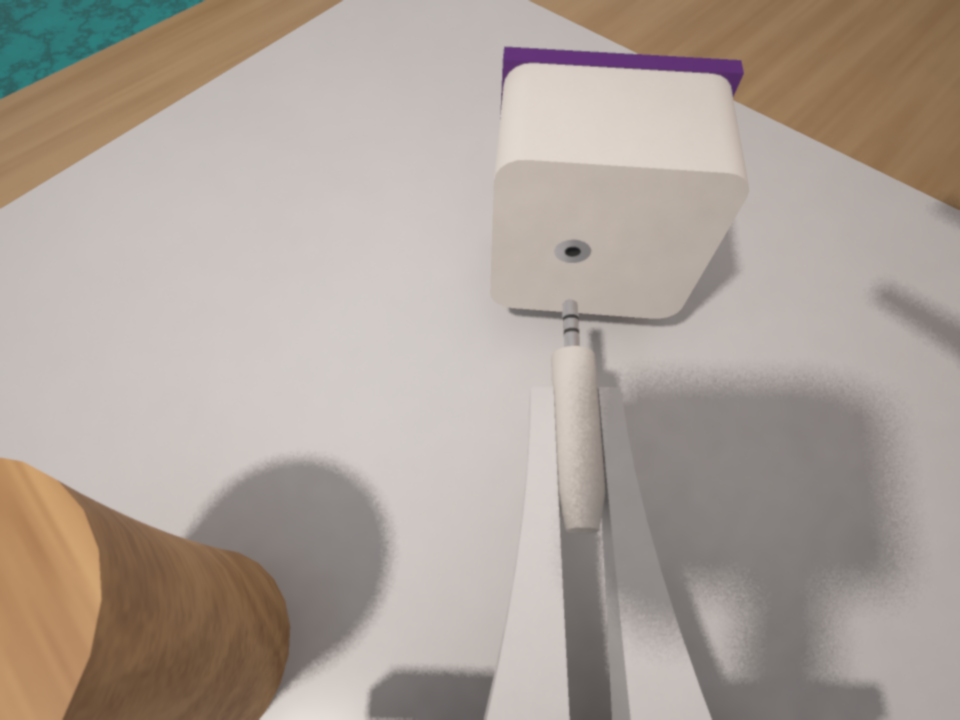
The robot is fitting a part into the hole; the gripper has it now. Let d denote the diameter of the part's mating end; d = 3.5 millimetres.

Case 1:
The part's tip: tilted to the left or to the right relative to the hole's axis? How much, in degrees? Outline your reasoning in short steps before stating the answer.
Tip at [569, 302]
50 mm back along its center line: [582, 526]
If it were straight, that would be at [566, 525]
The difference has a component of 16.2 px to the right
At about 5.44 px/mm, that's 16.2 / 5.44 = 3.0 mm
Its tail end leans asin(3.0 / 50) = 3° that way, so its tip points to the left
=> Left, 3 degrees
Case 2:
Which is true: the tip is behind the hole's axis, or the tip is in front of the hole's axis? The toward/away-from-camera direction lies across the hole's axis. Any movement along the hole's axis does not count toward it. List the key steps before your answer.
Tip at [569, 302], hole at [572, 251]
Gap along the axis ≈ 12.3 mm
Pushed straight in, it lands at [570, 259]
Its miss has a component of 7.7 px away from the viewer
Scale that way ≈ 2.68 px/mm
Offset = 7.7 / 2.68 = 2.9 mm
=> Behind
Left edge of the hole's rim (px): [564, 251]
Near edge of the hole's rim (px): [572, 246]
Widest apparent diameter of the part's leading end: 11 px
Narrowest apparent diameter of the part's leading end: 6 px
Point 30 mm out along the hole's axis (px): [571, 365]
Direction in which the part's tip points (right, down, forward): [0.03, -0.89, 0.46]
